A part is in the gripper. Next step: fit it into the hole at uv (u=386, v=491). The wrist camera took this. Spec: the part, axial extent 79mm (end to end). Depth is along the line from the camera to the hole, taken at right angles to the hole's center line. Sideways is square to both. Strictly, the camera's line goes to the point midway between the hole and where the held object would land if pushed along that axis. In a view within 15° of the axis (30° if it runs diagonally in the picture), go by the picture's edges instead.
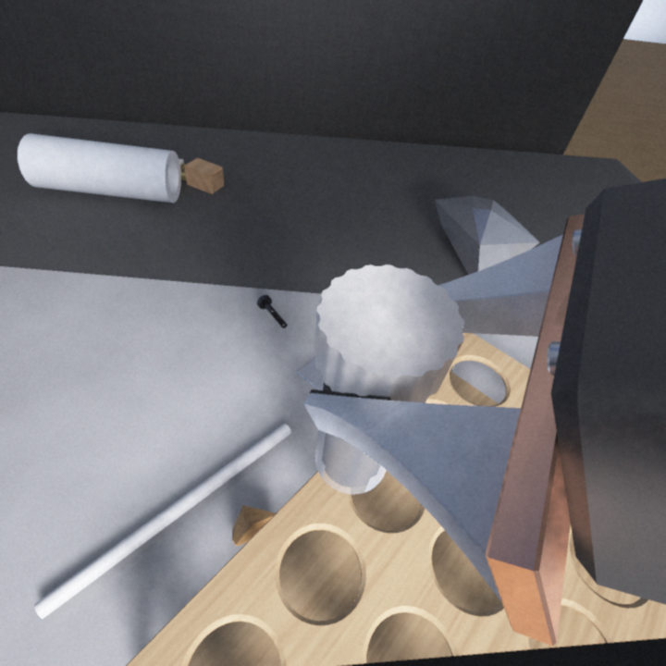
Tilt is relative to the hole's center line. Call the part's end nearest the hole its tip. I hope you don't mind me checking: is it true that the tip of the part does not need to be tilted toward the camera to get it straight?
No

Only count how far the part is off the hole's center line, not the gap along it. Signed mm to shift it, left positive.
-16.7 mm

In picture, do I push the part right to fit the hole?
Yes
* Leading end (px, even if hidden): (351, 458)
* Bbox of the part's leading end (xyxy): [319, 429, 382, 491]
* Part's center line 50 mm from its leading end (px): (371, 386)
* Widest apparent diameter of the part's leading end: 65 px
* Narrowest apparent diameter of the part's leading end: 61 px
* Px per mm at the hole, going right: 2.7
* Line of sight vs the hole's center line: 25°
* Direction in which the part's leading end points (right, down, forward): [-0.08, 0.62, 0.78]
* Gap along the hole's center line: 17.2 mm
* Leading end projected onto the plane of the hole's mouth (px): (344, 478)
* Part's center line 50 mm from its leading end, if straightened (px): (376, 377)
